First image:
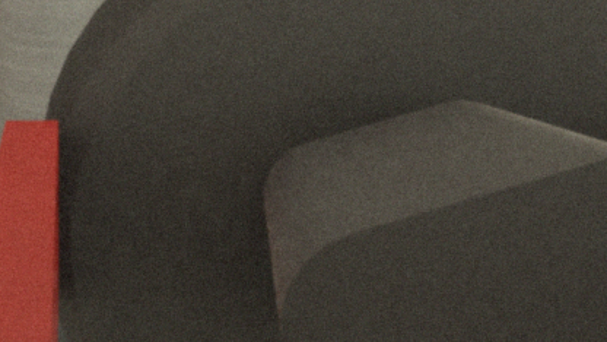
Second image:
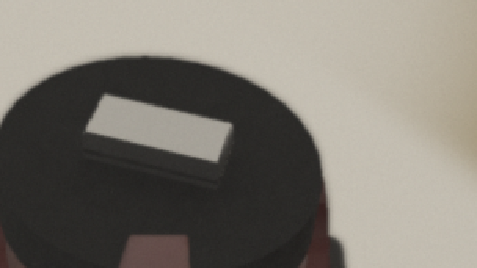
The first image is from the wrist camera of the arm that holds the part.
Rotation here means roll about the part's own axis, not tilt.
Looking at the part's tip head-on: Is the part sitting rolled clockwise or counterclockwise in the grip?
clockwise
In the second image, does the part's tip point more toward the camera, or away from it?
toward
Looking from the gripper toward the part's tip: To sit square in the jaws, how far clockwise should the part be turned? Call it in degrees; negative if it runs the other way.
16.2
